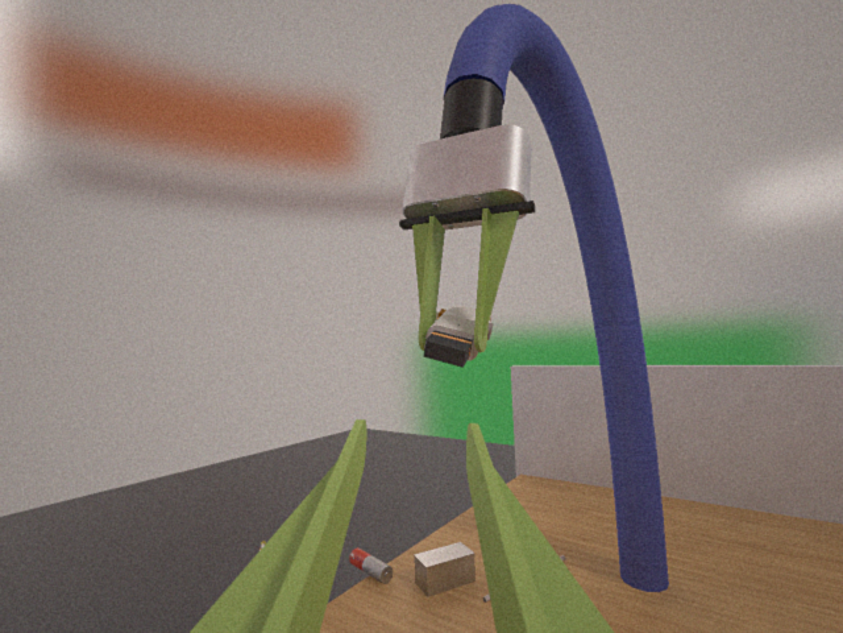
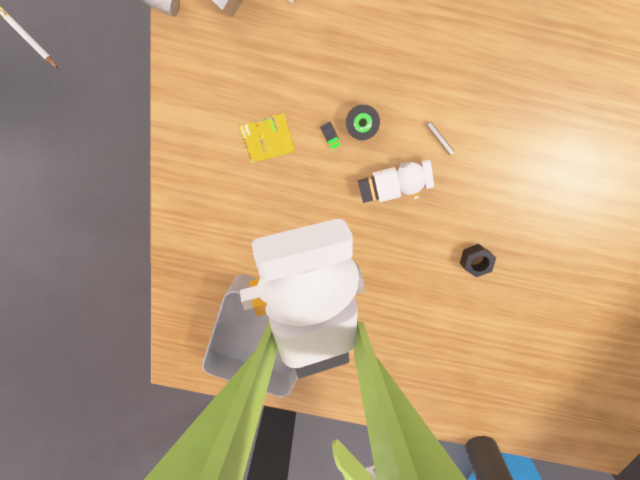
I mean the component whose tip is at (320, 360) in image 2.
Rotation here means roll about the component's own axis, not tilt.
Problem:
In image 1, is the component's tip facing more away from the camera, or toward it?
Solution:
toward

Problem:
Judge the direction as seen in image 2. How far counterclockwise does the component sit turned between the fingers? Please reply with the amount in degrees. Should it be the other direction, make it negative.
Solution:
18

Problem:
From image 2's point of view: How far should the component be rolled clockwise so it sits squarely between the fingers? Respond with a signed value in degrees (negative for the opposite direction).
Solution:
18
